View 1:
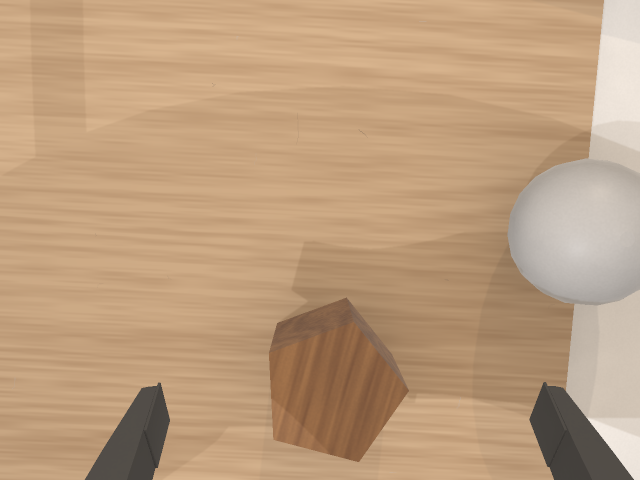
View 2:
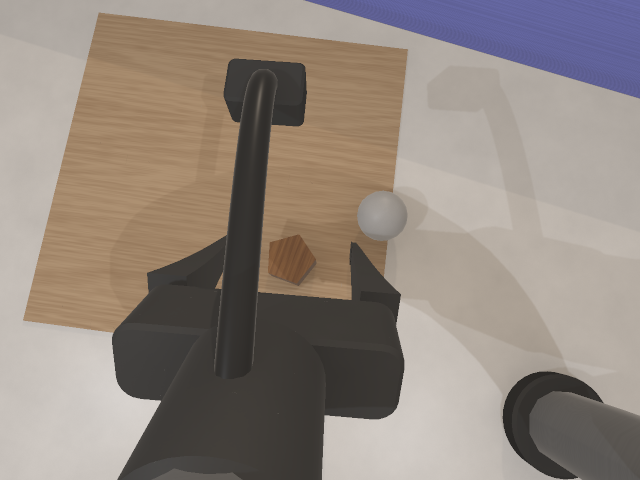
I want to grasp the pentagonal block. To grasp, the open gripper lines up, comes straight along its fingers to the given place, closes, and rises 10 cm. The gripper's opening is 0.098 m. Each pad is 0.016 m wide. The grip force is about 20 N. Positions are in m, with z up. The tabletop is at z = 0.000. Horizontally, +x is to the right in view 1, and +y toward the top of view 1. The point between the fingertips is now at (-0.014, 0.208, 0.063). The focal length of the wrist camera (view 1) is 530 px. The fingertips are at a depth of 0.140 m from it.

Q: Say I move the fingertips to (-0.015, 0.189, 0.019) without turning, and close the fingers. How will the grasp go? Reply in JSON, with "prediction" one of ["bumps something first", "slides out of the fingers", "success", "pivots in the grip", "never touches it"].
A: {"prediction": "success"}
